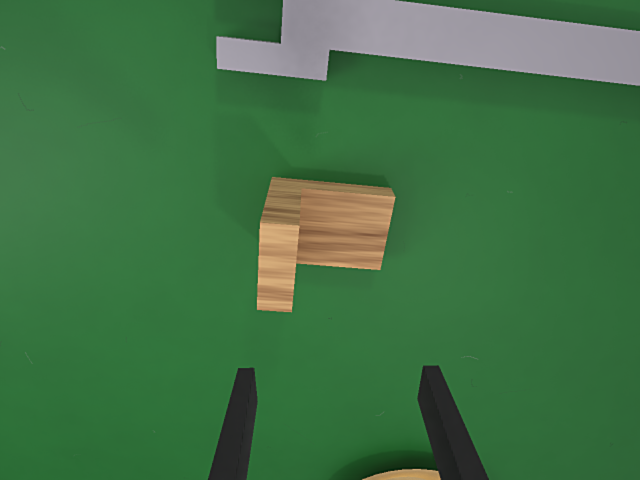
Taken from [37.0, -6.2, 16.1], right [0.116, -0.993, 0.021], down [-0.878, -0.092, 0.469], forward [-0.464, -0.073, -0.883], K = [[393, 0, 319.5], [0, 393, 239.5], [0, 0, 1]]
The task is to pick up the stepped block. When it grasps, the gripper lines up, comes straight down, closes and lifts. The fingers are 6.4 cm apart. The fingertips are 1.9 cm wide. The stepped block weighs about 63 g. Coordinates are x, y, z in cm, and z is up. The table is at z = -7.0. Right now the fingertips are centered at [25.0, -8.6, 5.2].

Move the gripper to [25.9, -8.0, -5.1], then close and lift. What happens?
A finger hits the stepped block on the way in.

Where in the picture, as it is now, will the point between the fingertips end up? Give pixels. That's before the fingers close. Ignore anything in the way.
[321, 238]

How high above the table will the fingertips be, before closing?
1.9 cm

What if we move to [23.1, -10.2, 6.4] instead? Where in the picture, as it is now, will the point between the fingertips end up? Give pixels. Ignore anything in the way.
[374, 446]

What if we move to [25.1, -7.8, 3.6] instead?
[317, 350]

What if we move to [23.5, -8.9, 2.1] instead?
[335, 354]

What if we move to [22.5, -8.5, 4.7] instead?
[328, 415]

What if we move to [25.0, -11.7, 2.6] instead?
[402, 343]

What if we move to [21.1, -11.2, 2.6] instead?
[376, 401]

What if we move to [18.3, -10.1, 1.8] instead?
[345, 422]

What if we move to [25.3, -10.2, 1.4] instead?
[368, 318]
